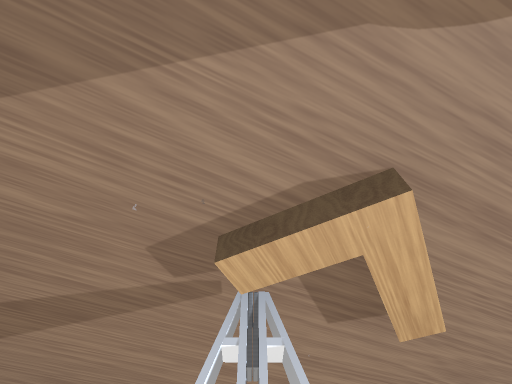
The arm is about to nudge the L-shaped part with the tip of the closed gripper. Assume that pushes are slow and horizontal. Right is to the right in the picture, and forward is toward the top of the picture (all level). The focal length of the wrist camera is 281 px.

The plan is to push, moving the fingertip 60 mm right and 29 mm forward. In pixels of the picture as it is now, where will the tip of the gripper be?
(403, 253)

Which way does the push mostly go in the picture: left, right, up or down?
right

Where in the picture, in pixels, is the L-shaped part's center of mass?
(358, 260)

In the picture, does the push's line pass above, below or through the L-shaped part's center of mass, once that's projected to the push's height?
Through it

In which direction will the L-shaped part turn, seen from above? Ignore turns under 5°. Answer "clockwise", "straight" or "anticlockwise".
straight

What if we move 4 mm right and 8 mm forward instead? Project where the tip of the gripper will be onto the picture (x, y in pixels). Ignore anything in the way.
(263, 287)
